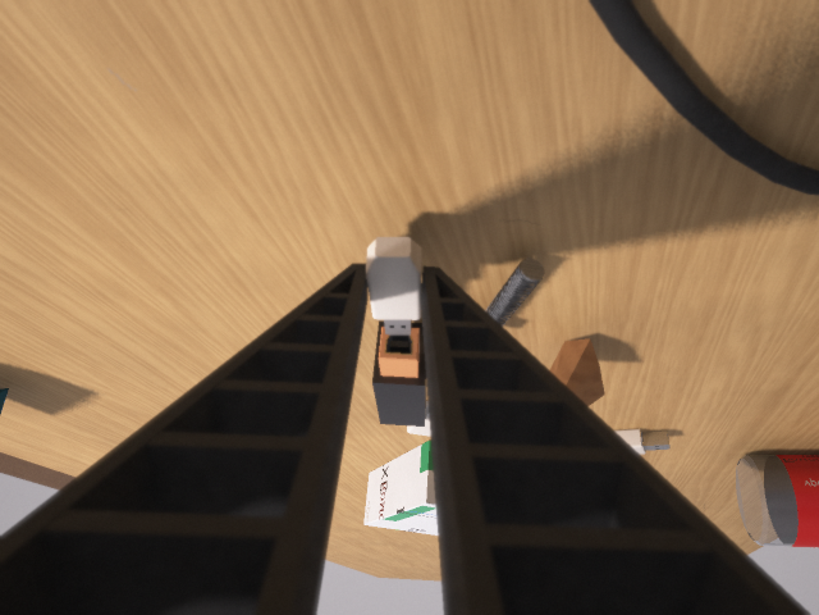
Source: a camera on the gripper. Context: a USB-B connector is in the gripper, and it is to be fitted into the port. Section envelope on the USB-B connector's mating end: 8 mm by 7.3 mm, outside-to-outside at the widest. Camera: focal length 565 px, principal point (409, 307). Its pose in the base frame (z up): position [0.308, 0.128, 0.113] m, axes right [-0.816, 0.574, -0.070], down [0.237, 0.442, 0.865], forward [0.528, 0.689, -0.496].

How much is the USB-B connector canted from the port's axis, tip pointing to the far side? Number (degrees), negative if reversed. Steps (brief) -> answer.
If it were straight, the USB-B connector would be seen about 28° from end-on
It's seen about 28° from end-on
Its tail end leans 28 - 28 = 0°
=> 0

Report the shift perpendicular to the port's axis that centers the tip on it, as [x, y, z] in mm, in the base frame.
[0.0, 0.0, 1.8]

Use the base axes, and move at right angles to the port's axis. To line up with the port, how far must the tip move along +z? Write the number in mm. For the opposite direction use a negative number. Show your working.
Move right ≈ -0.3 mm, along [-0.82, 0.55, -0.15]
Move to the far side ≈ -1.8 mm, along [0.12, -0.08, -0.99]
z: -0.3 × -0.15 + -1.8 × -0.99 = 1.8 mm
=> +1.8

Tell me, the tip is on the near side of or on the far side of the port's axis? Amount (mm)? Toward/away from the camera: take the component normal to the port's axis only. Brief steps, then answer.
Tip at (398, 325), port at (399, 342)
Gap along the axis ≈ 9.2 mm
Pushed straight in, it lands at (399, 338)
Its miss has a component of 4.7 px to the far side
Scale that way ≈ 2.7 px/mm
Offset = 4.7 / 2.7 = 1.7 mm
=> far side, 1.7 mm

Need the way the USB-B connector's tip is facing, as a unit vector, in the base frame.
[0.56, 0.83, 0.00]

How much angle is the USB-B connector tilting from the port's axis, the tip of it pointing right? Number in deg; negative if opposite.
0

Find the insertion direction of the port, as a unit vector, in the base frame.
[0.56, 0.83, 0.00]

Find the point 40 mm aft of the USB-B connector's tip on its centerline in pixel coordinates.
(393, 251)
